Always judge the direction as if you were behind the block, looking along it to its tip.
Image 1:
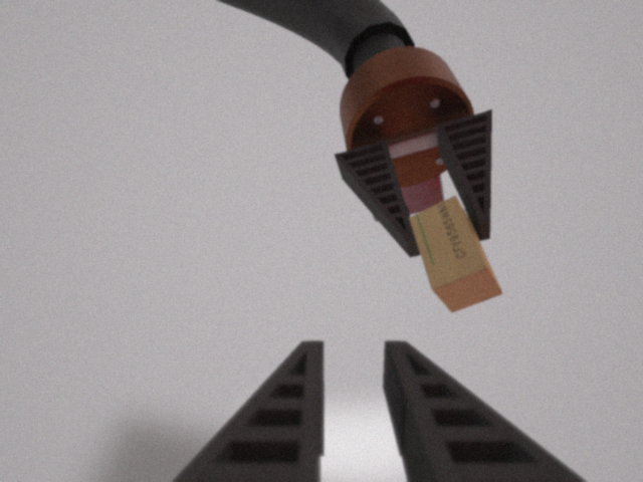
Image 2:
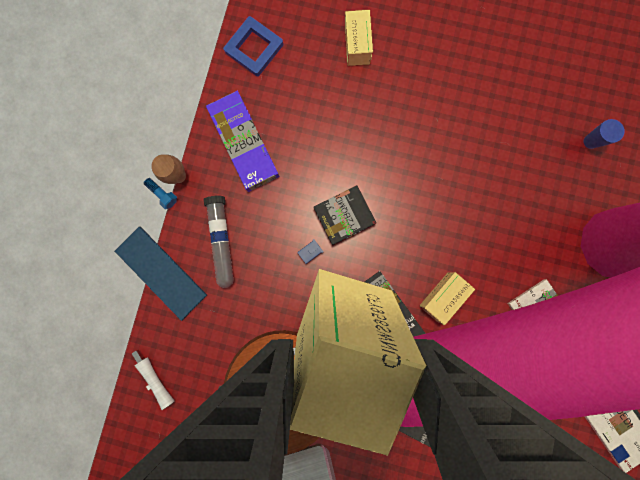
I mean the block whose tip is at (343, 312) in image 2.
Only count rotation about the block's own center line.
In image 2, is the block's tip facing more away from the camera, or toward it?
Away
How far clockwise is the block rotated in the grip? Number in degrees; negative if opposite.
18
